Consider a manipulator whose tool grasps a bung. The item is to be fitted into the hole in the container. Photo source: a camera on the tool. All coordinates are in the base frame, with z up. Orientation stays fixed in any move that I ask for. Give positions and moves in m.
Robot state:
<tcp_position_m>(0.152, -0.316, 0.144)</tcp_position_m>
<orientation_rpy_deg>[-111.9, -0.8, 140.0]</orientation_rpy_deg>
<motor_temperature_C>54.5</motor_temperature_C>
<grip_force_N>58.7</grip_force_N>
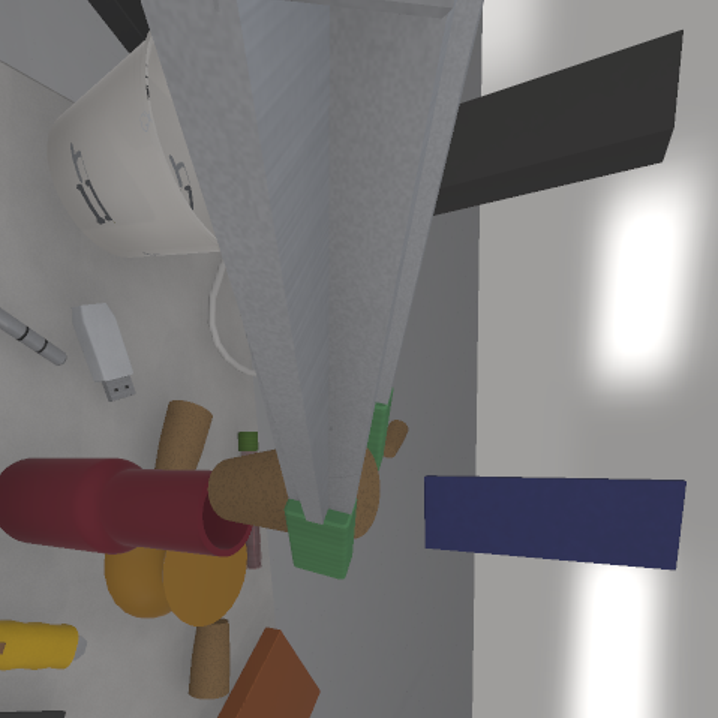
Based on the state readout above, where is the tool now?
(0.152, -0.316, 0.144)

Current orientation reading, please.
[-111.9, -0.8, 140.0]

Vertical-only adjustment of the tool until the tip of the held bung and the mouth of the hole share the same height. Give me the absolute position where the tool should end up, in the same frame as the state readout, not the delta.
(0.152, -0.316, 0.133)
